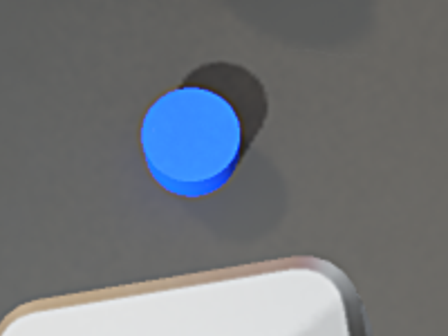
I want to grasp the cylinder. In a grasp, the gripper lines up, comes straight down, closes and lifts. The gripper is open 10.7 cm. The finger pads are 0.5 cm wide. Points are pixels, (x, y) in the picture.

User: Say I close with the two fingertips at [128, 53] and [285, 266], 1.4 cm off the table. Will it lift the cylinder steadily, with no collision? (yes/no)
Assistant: yes
